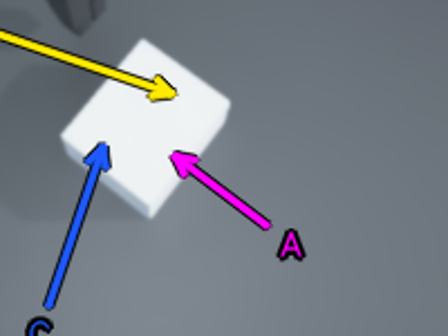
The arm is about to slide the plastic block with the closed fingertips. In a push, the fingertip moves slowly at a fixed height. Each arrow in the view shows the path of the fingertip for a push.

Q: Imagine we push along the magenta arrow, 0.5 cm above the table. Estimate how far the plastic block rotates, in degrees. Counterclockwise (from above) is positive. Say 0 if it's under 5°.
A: 0
